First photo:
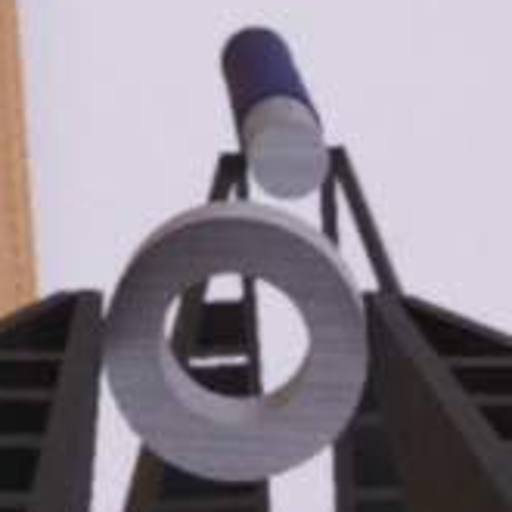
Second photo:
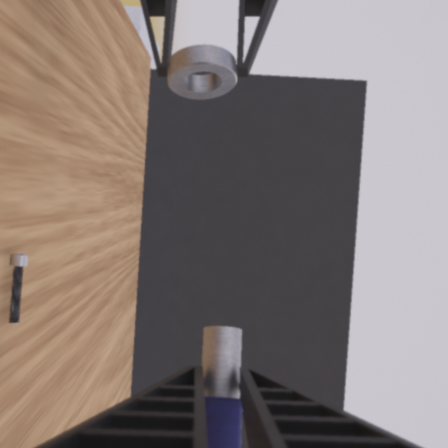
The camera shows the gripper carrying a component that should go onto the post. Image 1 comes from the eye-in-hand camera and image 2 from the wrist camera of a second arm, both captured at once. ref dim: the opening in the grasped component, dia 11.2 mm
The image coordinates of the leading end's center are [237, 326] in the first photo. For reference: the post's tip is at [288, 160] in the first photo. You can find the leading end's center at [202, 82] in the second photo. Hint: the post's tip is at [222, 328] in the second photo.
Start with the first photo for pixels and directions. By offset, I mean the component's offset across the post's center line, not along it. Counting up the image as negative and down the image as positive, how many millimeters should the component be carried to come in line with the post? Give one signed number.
+2 mm

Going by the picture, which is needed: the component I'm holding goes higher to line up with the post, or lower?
lower

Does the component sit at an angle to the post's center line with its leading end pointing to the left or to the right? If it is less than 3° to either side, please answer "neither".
right

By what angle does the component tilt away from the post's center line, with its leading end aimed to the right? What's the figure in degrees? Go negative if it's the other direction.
5.4

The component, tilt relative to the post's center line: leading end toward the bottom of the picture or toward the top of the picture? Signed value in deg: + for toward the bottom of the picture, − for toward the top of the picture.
0.6

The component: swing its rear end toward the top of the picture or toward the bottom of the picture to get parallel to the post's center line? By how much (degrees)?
down, 0.6°
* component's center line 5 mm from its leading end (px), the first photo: [234, 345]
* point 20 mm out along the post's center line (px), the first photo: [302, 201]
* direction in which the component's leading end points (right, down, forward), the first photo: [0.09, -0.03, 1.00]
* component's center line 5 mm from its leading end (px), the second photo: [201, 67]
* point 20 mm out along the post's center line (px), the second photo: [226, 249]
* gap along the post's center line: 70 mm
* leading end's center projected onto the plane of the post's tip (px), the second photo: [187, 328]
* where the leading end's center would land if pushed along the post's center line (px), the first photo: [211, 145]
